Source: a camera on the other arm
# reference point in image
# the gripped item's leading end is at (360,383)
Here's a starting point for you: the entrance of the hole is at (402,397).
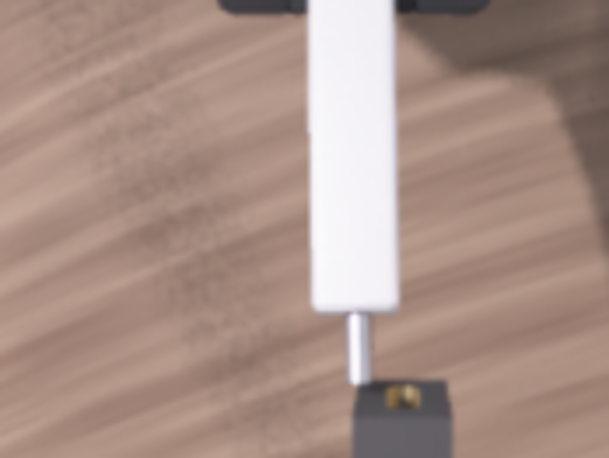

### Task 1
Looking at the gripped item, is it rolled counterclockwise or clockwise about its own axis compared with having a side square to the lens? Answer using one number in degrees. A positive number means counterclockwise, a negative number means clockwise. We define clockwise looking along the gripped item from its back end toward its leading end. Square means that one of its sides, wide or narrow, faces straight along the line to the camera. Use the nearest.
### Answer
-2.1

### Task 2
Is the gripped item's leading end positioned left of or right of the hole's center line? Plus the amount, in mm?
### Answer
4.1 mm left

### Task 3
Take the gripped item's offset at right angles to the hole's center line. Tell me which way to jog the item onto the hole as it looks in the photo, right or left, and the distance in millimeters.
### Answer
Right, 4.1 millimeters

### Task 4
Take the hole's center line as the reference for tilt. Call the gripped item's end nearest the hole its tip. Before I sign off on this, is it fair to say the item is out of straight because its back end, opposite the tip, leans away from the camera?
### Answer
Yes

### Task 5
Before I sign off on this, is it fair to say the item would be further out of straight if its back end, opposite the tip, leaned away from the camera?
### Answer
Yes

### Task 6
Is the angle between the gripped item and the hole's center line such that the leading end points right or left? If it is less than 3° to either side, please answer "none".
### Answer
none

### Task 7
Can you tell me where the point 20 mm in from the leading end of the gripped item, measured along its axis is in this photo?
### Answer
(356,183)

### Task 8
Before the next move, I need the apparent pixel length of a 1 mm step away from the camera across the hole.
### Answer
2.6

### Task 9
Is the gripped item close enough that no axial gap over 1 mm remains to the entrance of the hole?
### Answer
yes

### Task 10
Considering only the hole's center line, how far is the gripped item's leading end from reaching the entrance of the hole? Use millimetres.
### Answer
1.0 mm

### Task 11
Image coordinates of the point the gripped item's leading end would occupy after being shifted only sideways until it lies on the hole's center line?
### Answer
(402,387)

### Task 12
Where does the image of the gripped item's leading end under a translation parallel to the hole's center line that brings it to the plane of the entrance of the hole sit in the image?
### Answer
(360,392)
